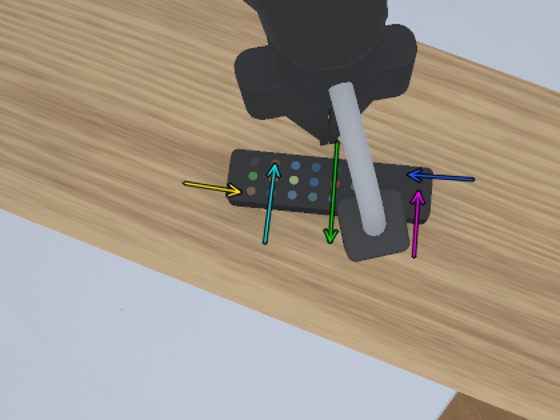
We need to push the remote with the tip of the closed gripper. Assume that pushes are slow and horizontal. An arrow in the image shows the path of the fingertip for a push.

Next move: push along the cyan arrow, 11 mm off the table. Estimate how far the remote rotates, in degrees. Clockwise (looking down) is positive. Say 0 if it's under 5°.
24
